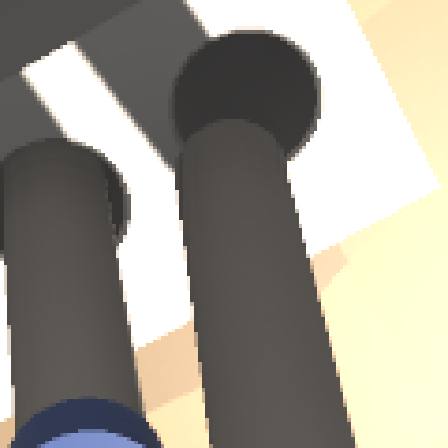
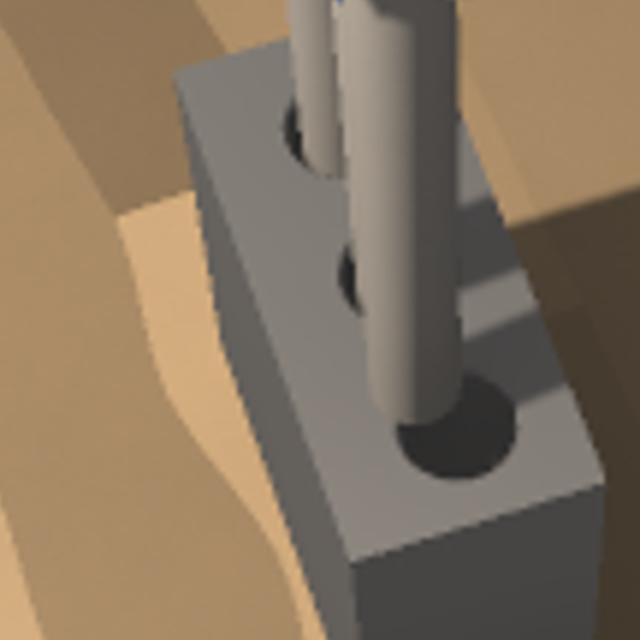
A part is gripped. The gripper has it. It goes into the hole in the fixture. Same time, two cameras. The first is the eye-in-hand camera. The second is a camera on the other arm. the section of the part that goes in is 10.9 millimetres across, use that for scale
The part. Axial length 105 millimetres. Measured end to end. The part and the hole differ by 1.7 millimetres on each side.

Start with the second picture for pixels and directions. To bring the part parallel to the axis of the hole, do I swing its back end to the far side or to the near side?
near side
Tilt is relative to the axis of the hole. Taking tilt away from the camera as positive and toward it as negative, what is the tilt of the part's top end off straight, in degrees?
+2.3°
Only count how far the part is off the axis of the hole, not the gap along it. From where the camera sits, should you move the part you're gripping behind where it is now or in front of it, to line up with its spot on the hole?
In front
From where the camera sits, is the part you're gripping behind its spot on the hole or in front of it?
Behind
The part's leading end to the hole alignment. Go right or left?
right
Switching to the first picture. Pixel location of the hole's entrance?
(245, 104)
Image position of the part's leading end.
(229, 169)
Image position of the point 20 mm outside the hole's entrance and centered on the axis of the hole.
(272, 182)
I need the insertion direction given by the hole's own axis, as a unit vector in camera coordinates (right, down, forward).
[-0.04, -0.56, 0.82]
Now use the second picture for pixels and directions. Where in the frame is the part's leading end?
(415, 389)
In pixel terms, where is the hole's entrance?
(457, 423)
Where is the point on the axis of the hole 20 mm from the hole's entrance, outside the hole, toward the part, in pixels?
(455, 326)
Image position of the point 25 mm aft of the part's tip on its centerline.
(410, 253)
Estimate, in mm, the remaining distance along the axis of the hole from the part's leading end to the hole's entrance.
3 mm
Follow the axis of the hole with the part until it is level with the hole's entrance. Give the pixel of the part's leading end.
(416, 403)
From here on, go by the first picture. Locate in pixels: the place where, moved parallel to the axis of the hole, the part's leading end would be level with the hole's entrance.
(226, 157)
